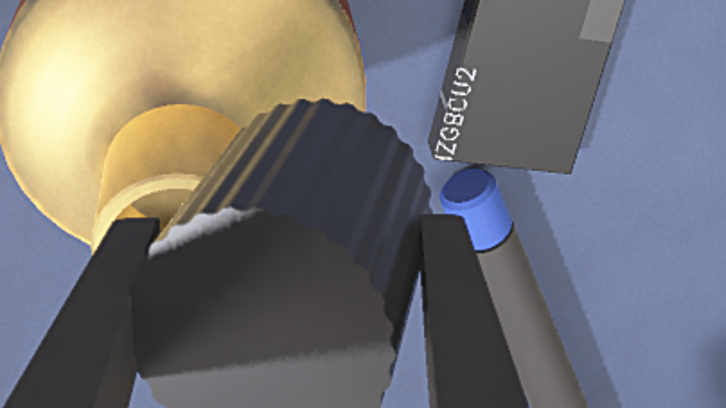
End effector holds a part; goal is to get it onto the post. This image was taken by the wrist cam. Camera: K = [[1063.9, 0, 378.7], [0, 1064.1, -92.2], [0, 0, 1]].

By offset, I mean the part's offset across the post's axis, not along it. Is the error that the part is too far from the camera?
No
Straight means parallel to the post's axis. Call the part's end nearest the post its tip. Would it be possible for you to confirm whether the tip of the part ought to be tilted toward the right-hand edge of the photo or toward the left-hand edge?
It ought to be tilted toward the left-hand edge.
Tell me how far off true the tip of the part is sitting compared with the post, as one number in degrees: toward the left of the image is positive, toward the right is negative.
-18°
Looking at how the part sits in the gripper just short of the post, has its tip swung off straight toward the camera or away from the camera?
Its tip has swung 9° away from the camera.
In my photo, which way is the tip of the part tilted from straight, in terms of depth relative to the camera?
Away from the camera
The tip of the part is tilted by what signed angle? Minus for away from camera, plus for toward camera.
-9°
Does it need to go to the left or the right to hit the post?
left
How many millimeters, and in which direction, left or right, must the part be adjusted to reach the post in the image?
16 mm, left
